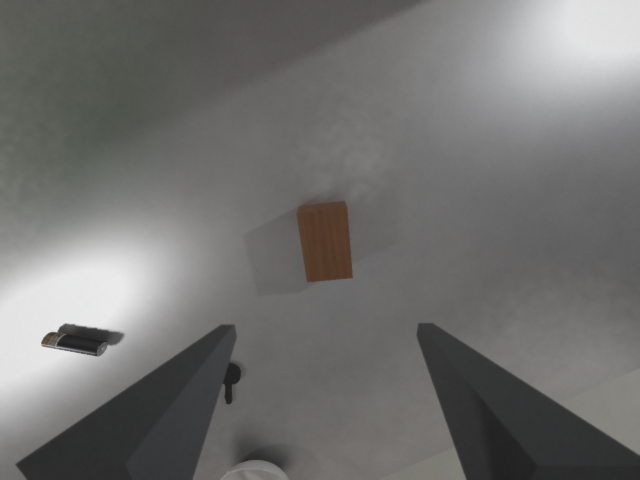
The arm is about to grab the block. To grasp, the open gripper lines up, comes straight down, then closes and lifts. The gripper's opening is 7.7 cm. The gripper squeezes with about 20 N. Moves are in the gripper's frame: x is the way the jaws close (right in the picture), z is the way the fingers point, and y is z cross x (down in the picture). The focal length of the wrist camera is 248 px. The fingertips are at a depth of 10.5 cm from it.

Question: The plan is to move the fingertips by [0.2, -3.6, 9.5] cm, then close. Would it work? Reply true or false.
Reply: false
